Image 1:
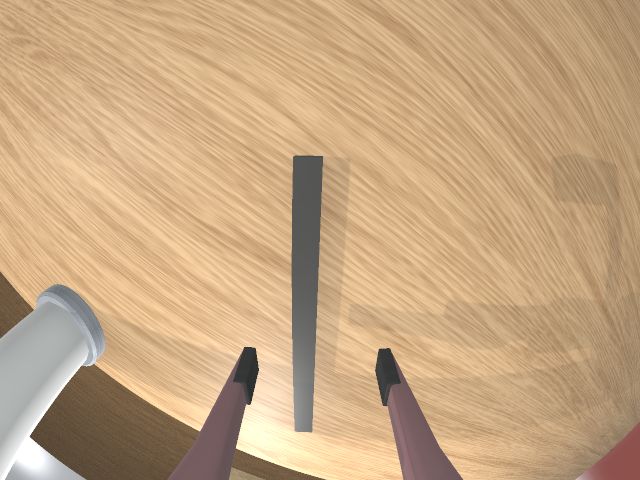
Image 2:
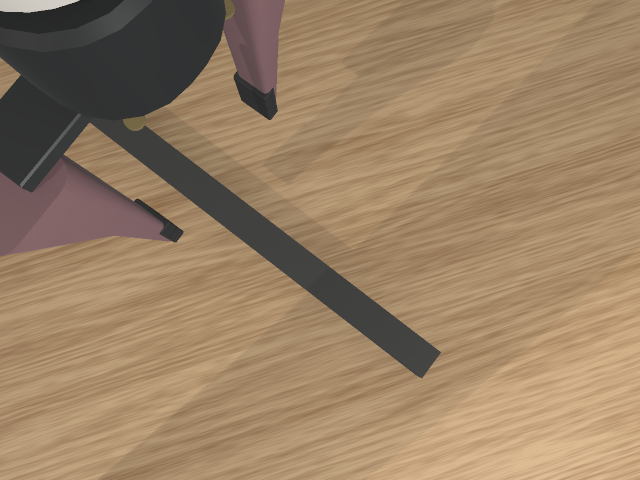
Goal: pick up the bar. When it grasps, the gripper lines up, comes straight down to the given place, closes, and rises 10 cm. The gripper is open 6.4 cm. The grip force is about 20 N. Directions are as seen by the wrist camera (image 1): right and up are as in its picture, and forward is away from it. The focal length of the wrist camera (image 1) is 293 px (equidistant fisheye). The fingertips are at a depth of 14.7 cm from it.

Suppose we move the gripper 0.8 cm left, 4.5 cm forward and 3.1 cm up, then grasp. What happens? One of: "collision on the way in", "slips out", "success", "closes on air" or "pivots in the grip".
success
